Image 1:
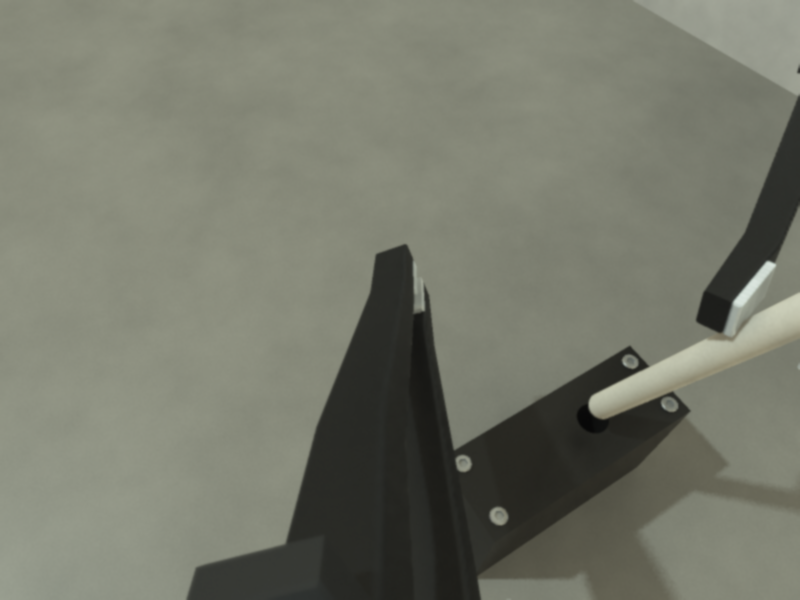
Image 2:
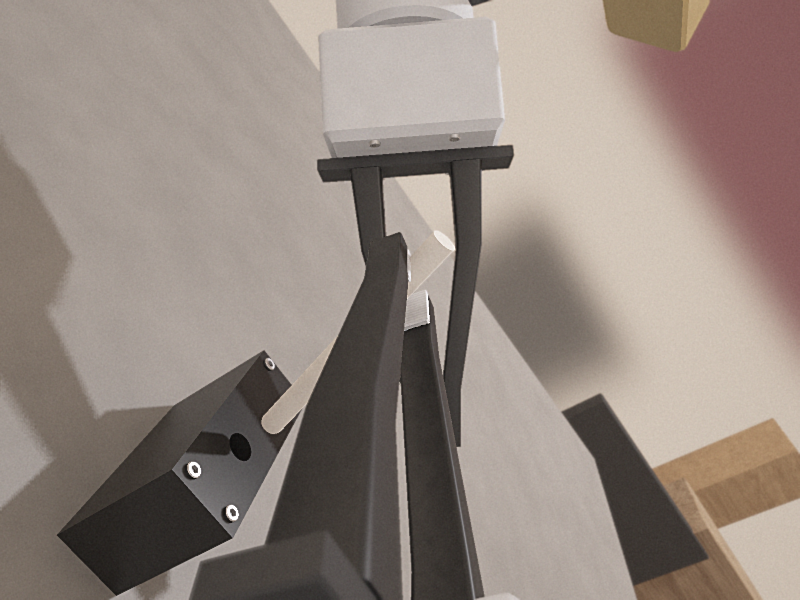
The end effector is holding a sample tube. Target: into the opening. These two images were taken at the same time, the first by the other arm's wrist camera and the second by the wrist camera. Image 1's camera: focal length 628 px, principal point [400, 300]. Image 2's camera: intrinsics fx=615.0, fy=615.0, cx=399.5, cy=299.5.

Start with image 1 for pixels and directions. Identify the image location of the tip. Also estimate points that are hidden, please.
[599, 406]
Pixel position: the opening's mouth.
[592, 418]
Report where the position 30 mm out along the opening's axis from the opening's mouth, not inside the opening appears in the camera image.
[619, 377]
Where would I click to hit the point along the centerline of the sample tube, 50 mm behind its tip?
[699, 361]
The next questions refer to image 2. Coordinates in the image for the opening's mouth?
[240, 446]
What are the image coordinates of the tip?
[270, 425]
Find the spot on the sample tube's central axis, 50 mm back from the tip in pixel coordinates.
[352, 338]
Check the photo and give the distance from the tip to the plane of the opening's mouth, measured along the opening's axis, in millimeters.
14 mm
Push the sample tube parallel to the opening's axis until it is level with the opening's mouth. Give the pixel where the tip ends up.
[242, 440]
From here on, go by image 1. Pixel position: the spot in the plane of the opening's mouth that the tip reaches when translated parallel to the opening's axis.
[587, 424]
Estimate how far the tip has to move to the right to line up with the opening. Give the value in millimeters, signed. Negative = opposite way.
2
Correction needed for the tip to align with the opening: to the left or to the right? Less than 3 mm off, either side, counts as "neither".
neither
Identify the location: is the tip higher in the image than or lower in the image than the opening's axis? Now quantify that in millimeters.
Lower, 2 mm
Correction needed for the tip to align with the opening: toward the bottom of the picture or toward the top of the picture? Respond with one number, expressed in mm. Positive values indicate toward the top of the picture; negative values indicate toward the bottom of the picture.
2
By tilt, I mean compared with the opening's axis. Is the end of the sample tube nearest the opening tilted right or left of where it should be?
left
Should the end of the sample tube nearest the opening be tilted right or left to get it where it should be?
right
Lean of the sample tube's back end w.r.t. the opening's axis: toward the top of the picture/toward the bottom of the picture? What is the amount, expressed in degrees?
Down, 11.3°
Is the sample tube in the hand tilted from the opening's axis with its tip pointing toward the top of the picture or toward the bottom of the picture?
Up
